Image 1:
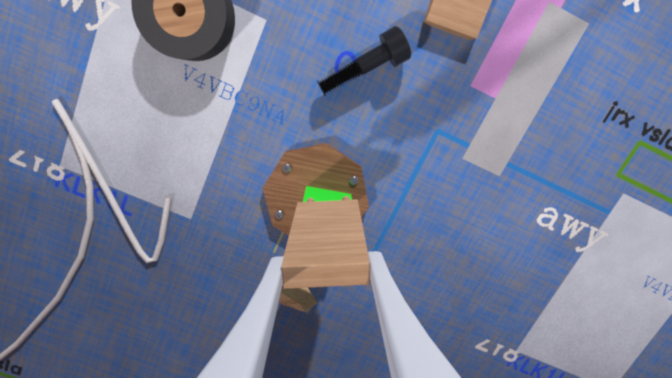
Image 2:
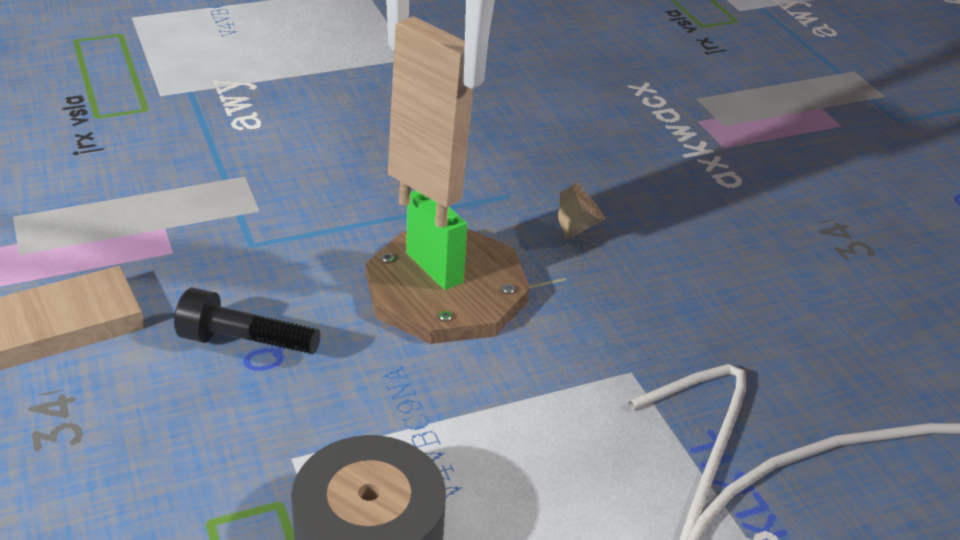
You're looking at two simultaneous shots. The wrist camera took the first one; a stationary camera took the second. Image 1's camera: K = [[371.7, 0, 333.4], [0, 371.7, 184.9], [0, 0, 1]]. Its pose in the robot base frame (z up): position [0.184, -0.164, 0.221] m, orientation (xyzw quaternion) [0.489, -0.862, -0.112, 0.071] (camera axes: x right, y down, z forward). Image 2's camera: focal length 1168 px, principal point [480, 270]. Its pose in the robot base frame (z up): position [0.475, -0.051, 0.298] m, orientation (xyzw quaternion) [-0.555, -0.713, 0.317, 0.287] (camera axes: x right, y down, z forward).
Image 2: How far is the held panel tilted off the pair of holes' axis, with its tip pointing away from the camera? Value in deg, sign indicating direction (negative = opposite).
-1
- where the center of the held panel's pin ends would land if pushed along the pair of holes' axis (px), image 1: [328, 200]

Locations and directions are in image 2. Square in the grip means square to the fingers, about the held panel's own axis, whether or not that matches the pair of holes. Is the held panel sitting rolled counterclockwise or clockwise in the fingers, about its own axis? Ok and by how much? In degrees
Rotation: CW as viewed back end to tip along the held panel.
0°
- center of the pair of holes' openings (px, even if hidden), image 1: [327, 212]

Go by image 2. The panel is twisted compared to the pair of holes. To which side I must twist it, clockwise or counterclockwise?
Clockwise
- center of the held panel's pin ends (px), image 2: [422, 214]

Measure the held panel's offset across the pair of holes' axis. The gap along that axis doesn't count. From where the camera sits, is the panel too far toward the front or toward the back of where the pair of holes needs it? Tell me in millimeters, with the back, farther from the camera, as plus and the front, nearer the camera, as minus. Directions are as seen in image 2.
-5 mm

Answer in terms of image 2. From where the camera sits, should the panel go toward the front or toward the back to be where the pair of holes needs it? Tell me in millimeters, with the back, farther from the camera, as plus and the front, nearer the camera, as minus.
+5 mm
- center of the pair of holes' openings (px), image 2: [437, 208]
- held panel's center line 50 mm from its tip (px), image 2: [431, 96]
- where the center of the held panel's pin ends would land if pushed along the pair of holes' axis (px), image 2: [422, 214]
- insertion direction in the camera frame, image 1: [-0.01, -0.26, 0.97]
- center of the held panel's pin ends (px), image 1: [328, 200]
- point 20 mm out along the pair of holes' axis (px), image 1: [326, 226]

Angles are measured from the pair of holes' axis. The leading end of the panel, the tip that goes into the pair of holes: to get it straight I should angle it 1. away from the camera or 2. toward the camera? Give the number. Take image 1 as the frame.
1

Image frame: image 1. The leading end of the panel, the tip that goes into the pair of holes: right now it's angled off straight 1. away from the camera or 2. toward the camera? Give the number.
2
